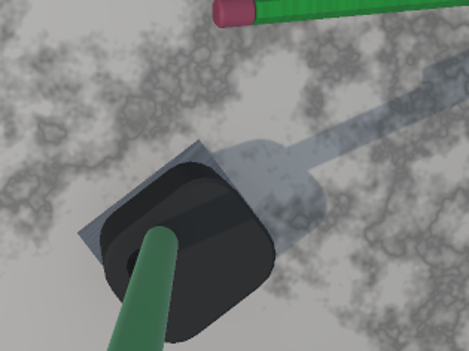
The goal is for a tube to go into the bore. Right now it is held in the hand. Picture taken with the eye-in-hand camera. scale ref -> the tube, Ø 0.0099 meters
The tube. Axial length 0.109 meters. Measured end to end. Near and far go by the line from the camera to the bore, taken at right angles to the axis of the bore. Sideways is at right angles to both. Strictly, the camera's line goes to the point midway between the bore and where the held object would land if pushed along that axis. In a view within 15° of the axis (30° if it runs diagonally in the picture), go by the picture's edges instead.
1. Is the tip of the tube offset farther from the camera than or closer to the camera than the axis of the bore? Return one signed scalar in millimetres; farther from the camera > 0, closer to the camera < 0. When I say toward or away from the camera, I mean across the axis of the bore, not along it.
-5.7
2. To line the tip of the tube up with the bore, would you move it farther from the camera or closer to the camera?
farther
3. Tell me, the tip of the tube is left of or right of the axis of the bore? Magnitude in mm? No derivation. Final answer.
right, 6.7 mm
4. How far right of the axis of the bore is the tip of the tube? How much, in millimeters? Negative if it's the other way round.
+6.7
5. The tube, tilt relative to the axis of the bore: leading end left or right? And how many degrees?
right, 11.9 deg
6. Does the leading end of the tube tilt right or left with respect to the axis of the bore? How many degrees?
right, 11.9 deg
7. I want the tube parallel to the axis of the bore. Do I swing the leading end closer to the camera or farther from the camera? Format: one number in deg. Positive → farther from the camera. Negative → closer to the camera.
-6.6
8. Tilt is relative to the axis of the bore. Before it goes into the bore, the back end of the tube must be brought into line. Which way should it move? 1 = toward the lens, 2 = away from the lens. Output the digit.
2
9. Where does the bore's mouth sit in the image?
(145, 266)
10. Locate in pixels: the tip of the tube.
(160, 243)
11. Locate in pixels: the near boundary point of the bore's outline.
(138, 248)
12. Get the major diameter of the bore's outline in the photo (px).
38 px
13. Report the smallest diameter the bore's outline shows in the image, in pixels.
37 px
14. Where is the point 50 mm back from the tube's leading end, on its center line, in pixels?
(142, 319)
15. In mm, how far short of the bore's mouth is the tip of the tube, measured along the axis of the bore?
2.5 mm
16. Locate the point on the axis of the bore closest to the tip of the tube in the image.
(146, 269)
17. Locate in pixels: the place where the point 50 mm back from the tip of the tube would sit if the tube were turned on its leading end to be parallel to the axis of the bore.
(200, 329)
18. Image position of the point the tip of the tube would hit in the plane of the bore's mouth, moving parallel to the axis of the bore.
(159, 240)
